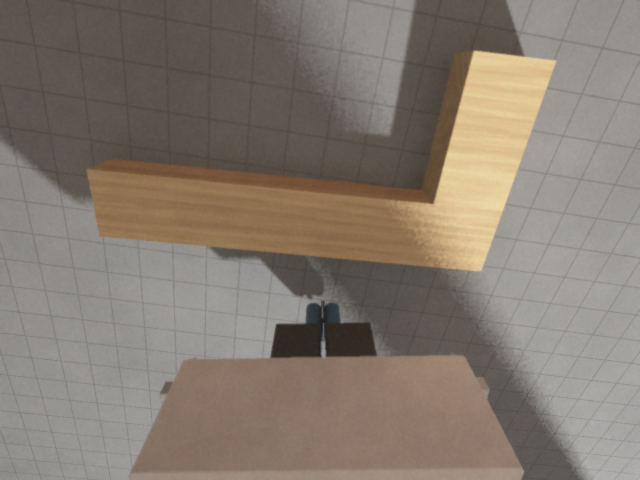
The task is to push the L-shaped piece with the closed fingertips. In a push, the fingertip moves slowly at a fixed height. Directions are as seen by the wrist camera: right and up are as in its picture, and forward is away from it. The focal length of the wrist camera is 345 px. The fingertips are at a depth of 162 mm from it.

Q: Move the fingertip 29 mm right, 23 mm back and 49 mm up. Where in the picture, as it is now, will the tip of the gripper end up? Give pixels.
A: (395, 200)

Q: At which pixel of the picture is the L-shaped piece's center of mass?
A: (340, 197)

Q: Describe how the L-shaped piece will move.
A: It slides, and turns counterclockwise by about 15° (seen from above).
